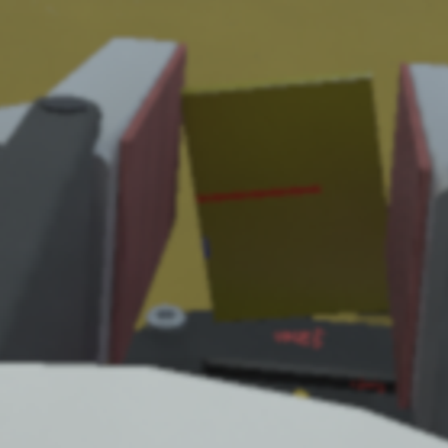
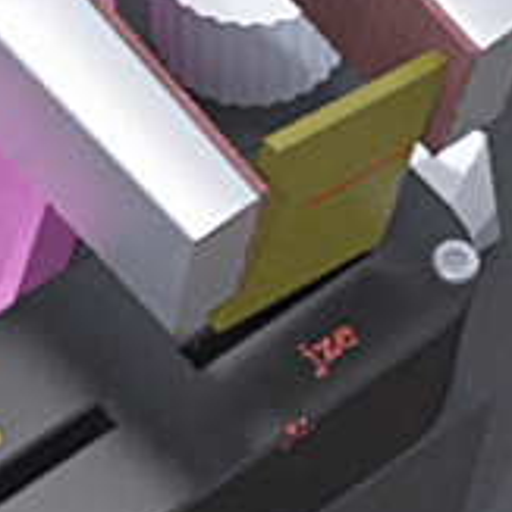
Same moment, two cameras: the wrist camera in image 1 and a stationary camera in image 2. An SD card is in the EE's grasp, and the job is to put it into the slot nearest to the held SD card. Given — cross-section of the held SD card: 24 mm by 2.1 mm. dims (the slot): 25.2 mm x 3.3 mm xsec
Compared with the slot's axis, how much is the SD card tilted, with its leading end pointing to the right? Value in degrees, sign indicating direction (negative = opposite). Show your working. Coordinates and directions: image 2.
Leading end at (294, 280)
30 mm back along its center line: (354, 110)
If it were straight, that would be at (315, 131)
The difference has a component of 36.1 px to the right
At about 9.8 px/mm, that's 36.1 / 9.8 = 3.7 mm
Its tail end leans asin(3.7 / 30) = 7° that way, so its leading end points to the left
Answer: -7
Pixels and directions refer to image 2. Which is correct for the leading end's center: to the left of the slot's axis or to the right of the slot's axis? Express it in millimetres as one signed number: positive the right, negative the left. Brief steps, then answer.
Leading end at (294, 280), slot at (276, 298)
Gap along the axis ≈ 7.4 mm
Pushed straight in, it lands at (289, 314)
Its miss has a component of 15.9 px to the right
Scale that way ≈ 8.86 px/mm
Offset = 15.9 / 8.86 = 1.8 mm
Answer: 1.8
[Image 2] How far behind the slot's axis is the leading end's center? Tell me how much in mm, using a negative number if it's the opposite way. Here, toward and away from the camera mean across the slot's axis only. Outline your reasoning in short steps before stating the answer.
Image 2: leading end at (294, 280), slot at (276, 298)
Image 1: leading end at (306, 313), slot at (301, 375)
Let g be the gap along the axis, d the offset away from image 2's camera, and s the offset to the right in image 2
s ≈ 1.8 mm
In image 2 it looks 2.2 mm out along the axis: 0.51 g + 0.86 d = 2.2
In image 1 it looks 7.6 mm out along the axis: 0.83 g - 0.38 d + 0.41 s = 7.6
Solving: g = 7.4 mm, d = -1.8 mm
Answer: -1.8
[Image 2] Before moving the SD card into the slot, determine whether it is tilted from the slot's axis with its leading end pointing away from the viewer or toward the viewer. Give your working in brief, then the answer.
If it were straight, the SD card would be seen about 31° from end-on
It's seen about 39° from end-on
Its tail end leans 39 - 31 = 8° away from the viewer, so its leading end points toward the viewer
Answer: Toward
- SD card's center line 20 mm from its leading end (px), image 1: (286, 170)
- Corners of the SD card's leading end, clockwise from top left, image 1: (215, 315), (398, 303), (399, 311), (213, 324)
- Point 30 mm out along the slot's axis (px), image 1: (313, 160)
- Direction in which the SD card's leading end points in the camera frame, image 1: [0.14, 0.97, 0.22]
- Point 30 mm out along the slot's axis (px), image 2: (295, 154)
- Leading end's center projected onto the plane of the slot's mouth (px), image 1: (303, 364)
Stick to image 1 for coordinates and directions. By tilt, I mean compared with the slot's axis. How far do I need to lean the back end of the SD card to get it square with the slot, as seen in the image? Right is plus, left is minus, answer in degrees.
10°
